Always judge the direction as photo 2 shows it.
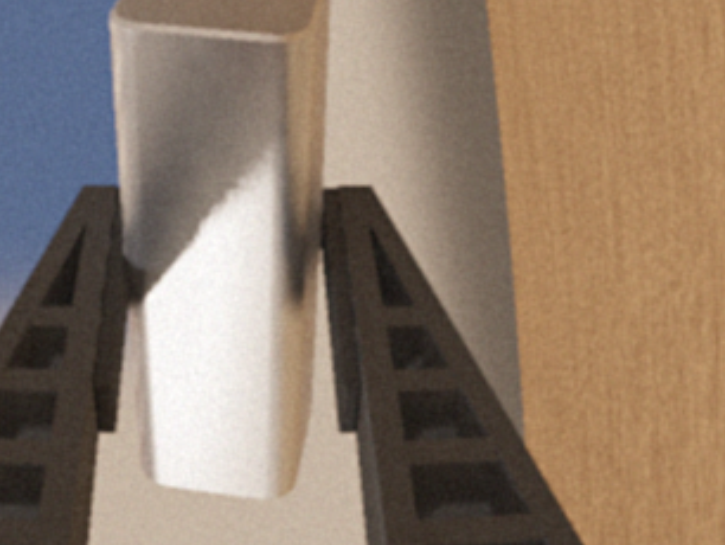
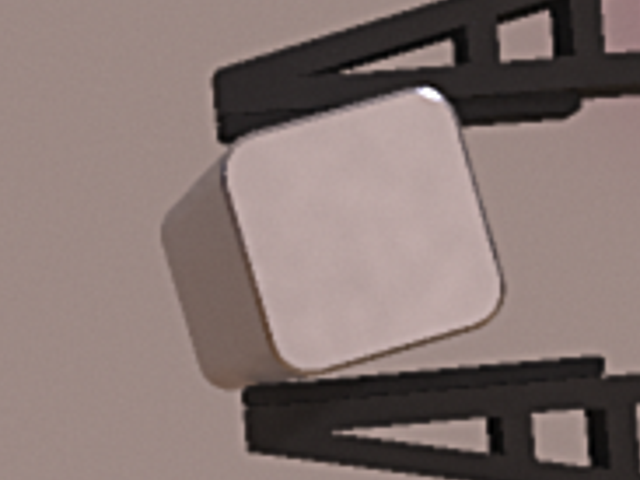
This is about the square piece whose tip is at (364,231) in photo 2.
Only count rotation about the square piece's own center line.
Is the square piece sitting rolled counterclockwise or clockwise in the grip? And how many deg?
counterclockwise, 11 degrees
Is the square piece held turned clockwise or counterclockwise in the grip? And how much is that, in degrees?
counterclockwise, 11 degrees
